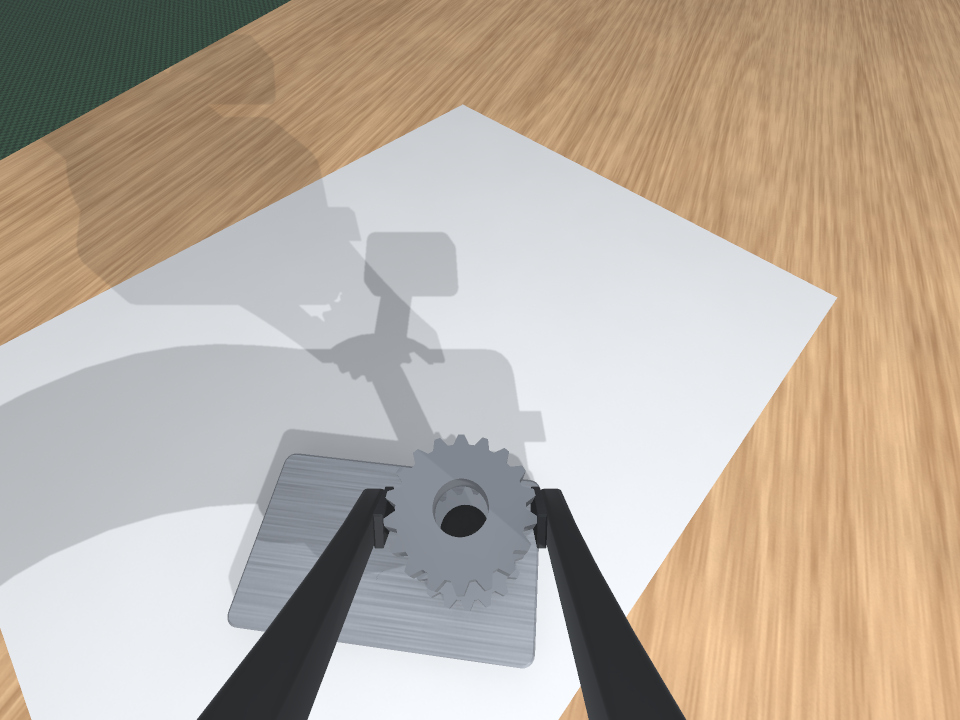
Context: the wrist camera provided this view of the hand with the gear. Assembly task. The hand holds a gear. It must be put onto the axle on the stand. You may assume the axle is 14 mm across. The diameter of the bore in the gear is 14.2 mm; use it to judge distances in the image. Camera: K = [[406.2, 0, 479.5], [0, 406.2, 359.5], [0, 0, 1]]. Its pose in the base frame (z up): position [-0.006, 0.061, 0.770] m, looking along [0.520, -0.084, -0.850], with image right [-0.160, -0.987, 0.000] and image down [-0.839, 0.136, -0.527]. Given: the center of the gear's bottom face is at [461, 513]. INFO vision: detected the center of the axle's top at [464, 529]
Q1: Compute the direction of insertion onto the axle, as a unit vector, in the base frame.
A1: [0.00, 0.00, -1.00]
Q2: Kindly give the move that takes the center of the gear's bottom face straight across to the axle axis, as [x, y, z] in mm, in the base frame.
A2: [-3.1, -0.2, 0.0]
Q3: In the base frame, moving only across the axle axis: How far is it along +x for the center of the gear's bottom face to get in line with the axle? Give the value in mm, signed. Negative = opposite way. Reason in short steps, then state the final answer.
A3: Move right ≈ 0.7 mm, along [-0.16, -0.99, 0.00]
Move down in the image ≈ 3.0 mm, along [-0.99, 0.16, 0.00]
x: 0.7 × -0.16 + 3.0 × -0.99 = -3.1 mm
Answer: -3.1
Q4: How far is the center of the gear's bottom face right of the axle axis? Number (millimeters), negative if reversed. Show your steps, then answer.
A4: Leading end at [461, 513], axle at [464, 529]
Gap along the axis ≈ 6.1 mm
Pushed straight on, it lands at [462, 517]
Its miss has a component of 2.5 px left
Scale that way ≈ 3.58 px/mm
Offset = 2.5 / 3.58 = 0.7 mm
Answer: -0.7
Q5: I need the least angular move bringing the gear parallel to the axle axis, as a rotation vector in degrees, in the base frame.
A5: [0, 0, 0]
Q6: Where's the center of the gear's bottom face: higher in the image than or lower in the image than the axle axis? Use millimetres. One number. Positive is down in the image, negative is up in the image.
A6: -3.0
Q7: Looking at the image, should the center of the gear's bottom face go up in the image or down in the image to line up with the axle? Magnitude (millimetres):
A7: down, 3.0 mm
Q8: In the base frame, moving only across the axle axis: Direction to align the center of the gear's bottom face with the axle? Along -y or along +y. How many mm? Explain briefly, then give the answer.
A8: Move right ≈ 0.7 mm, along [-0.16, -0.99, 0.00]
Move down in the image ≈ 3.0 mm, along [-0.99, 0.16, 0.00]
y: 0.7 × -0.99 + 3.0 × 0.16 = -0.2 mm
Answer: -y, 0.2 mm
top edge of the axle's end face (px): [465, 509]
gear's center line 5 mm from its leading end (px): [461, 509]
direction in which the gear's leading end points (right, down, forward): [-0.01, 0.53, 0.85]
